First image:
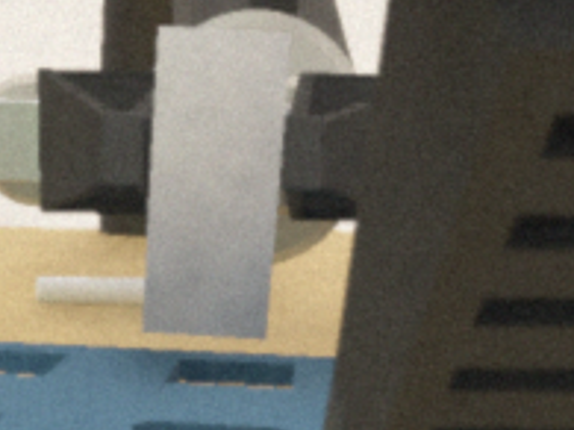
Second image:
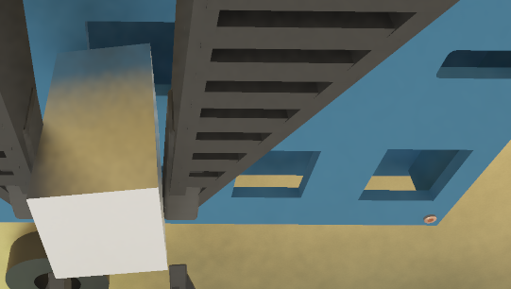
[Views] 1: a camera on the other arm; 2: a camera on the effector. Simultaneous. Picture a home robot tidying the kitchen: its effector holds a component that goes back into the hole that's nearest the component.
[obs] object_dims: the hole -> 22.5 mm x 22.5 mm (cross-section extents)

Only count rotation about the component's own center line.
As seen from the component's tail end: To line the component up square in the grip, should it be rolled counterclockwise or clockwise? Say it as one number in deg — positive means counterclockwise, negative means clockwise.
-6.7
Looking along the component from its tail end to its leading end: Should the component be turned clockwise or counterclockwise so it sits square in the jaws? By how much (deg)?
clockwise, 6.7°
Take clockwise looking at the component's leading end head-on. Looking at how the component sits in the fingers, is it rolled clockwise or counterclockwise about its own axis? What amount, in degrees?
clockwise, 6.7°
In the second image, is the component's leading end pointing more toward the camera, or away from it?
away
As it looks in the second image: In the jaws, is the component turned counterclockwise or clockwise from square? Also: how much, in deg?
counterclockwise, 6.7°
